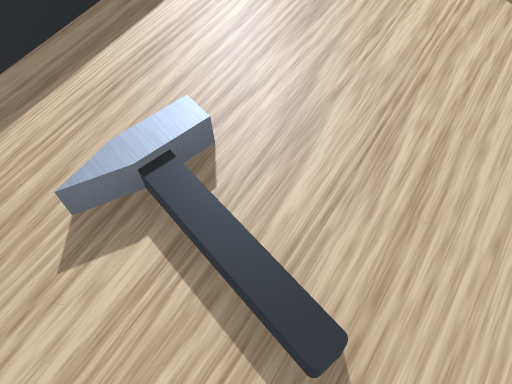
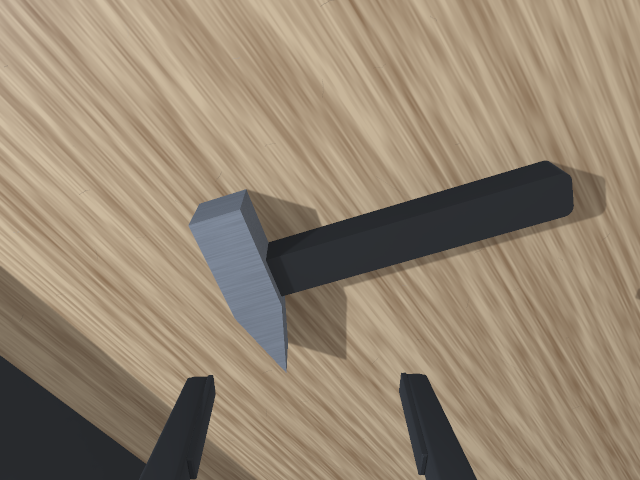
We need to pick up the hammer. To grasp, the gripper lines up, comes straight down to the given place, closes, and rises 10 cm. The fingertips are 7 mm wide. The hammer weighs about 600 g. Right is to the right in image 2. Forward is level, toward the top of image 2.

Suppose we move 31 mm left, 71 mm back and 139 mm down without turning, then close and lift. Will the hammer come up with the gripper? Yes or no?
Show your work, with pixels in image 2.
Open fingertips: [215, 302] and [298, 301]
Their height above the table: 15 mm
Way in: clear.
The fingers overlap it by 13 mm from their tips.
Width at the pads: 28 mm
Once gripped, the pads press on it about 10° from head-on.
Weight: about 600 g
Center of mass: [263, 269], 21 mm horizontally from the middle of where it's gripped
The pads can hold that.
Answer: Yes
